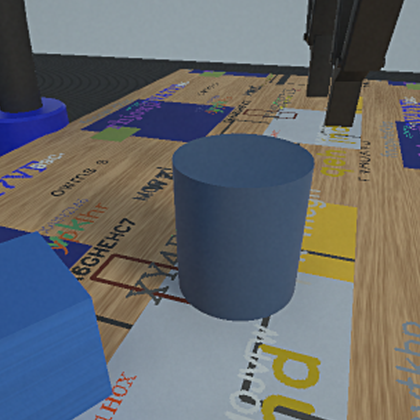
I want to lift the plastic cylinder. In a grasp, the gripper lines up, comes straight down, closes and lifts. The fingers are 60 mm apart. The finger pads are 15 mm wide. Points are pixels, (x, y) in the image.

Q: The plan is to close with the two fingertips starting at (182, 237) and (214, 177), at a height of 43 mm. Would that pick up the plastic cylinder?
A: Yes.
